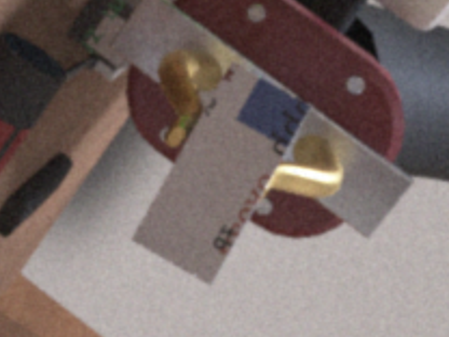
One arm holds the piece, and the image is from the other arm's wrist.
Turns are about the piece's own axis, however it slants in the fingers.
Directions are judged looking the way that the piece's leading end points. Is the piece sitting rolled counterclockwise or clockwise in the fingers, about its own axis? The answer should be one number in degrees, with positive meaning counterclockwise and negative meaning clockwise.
-7
